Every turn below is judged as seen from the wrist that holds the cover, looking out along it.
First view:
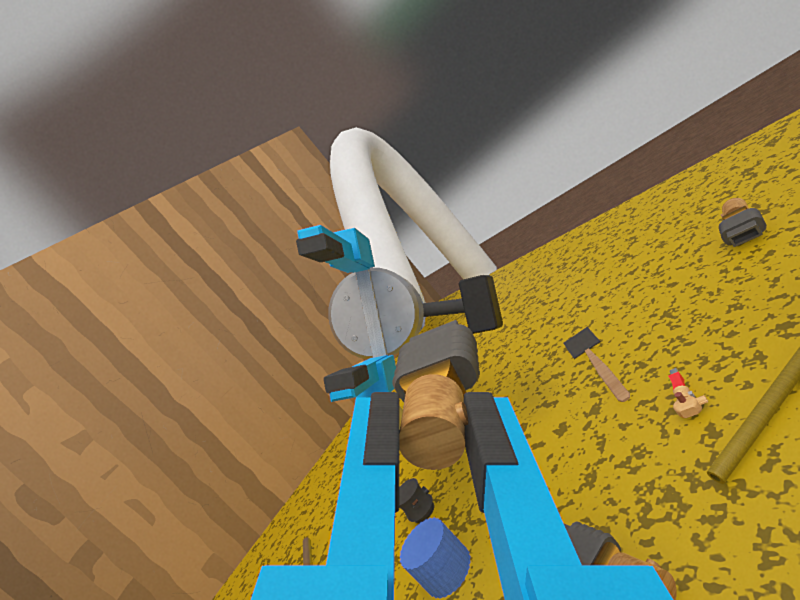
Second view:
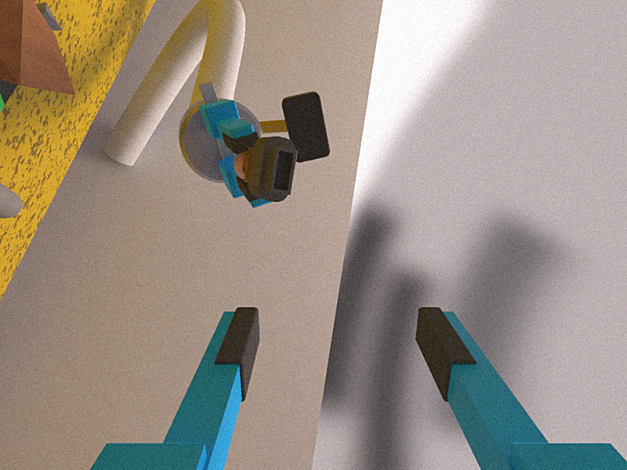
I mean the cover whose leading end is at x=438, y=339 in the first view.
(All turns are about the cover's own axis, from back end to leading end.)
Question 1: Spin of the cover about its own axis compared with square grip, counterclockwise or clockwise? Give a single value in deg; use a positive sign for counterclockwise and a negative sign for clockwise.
27
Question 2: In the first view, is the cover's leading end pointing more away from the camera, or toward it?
away
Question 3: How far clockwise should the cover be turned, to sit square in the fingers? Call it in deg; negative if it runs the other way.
27
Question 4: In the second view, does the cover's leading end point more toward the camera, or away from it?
toward
